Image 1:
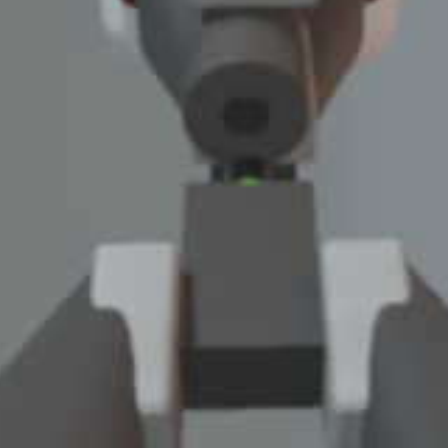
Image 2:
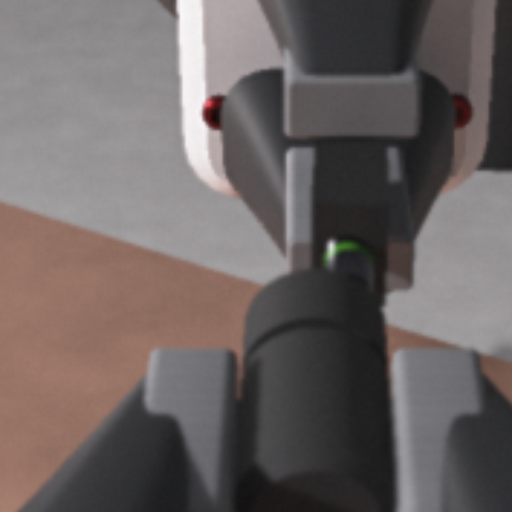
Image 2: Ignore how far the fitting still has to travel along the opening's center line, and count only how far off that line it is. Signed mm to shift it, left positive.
2.9 mm
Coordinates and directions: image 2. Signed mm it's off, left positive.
-2.9 mm
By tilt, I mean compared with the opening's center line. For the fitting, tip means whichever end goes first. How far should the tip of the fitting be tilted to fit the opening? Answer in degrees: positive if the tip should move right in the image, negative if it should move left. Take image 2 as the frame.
+2°
